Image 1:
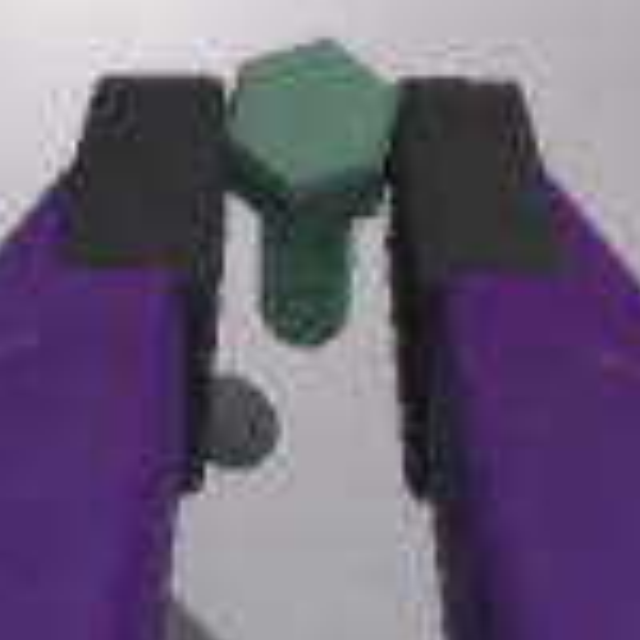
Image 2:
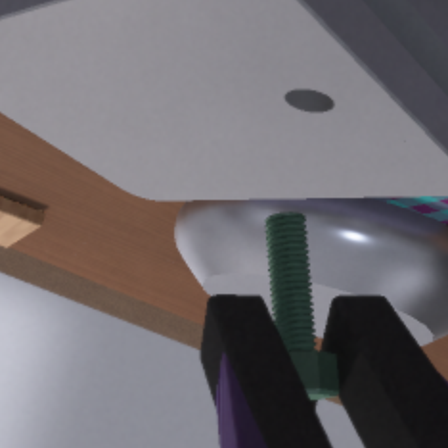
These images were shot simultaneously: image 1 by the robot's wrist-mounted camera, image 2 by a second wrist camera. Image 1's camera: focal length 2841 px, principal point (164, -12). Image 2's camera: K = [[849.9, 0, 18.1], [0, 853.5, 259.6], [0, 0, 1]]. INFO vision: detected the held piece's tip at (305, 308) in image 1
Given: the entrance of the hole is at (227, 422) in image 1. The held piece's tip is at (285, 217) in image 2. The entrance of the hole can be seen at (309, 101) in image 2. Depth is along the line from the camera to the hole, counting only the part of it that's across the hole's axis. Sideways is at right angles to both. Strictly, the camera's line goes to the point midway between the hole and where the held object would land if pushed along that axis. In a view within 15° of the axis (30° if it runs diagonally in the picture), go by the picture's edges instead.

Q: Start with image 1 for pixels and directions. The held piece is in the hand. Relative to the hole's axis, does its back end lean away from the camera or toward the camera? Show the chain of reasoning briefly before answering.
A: Tip at (305, 308)
20 mm back along its center line: (308, 163)
If it were straight, that would be at (410, 154)
The difference has a component of 55.7 px toward the camera
At about 13.73 px/mm, that's 55.7 / 13.73 = 4.1 mm
Its back end leans asin(4.1 / 20) = 12° that way, so its tip points away from the camera
=> Toward
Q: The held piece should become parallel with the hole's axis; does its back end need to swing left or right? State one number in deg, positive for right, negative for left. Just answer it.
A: 13
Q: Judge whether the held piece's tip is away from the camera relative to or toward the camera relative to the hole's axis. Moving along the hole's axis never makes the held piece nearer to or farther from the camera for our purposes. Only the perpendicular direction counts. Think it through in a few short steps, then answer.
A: Image 1: tip at (305, 308), hole at (227, 422)
Image 2: tip at (285, 217), hole at (309, 101)
Let g be the gap along the axis, d the offset away from image 1's camera, and s the offset to the right in image 1
s ≈ 0.0 mm
In image 1 it looks 8.8 mm out along the axis: 0.51 g + 0.86 d = 8.8
In image 2 it looks 17.1 mm out along the axis: 0.9 g + 0.33 d - 0.29 s = 17.1
Solving: g = 19.5 mm, d = -1.3 mm
=> Toward
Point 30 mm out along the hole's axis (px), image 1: (367, 216)
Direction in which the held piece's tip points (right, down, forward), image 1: [0.03, 0.52, 0.85]
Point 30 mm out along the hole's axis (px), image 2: (260, 285)
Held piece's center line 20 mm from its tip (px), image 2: (296, 352)
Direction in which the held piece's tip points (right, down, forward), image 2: [0.00, -0.96, 0.26]
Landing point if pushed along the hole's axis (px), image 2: (315, 99)
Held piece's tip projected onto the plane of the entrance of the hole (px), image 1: (218, 435)
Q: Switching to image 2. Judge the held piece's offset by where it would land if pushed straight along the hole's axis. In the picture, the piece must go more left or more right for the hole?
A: More left
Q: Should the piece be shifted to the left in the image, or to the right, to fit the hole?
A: It should be shifted to the left.
